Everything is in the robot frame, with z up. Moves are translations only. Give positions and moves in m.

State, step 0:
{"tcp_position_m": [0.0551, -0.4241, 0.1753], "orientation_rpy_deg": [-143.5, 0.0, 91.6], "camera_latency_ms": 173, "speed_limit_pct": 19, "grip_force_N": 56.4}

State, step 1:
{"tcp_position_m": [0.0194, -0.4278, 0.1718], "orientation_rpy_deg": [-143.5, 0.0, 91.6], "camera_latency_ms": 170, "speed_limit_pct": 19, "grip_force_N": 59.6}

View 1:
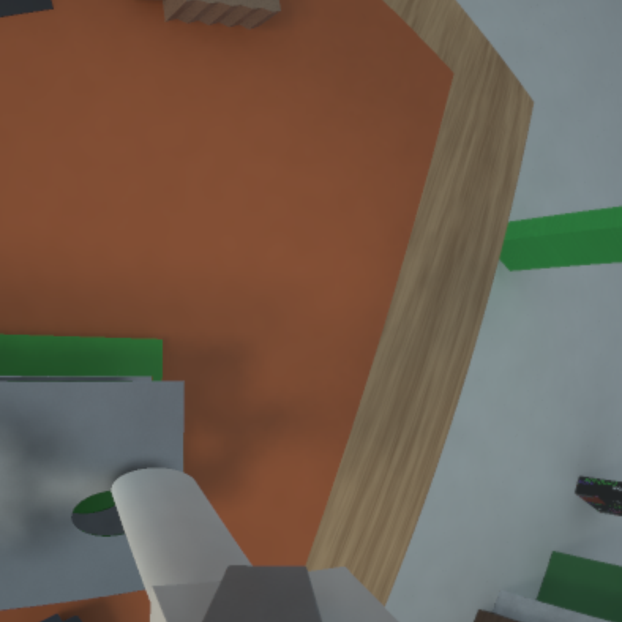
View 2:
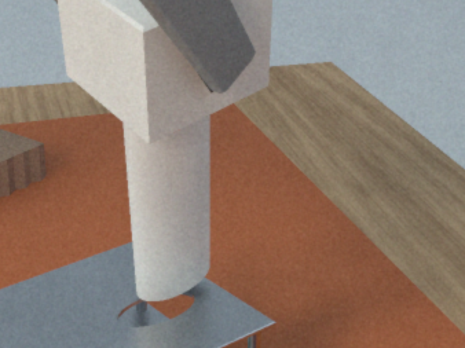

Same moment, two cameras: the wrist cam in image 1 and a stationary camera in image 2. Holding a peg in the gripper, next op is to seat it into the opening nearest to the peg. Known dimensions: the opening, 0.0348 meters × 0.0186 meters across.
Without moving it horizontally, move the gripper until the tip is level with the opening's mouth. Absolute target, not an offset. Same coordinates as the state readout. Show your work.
Now at [0.0194, -0.4278, 0.1718]
Move by [0.0000, 0.0000, -0.0039]
x: 0.0194 + 0.0000 = 0.0194
y: -0.4278 + 0.0000 = -0.4278
z: 0.1718 - 0.0039 = 0.1679
=> [0.0194, -0.4278, 0.1679]

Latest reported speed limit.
19%

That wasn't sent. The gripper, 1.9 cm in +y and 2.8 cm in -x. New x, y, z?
[-0.0086, -0.4088, 0.1718]

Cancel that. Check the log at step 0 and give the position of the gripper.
[0.0551, -0.4241, 0.1753]
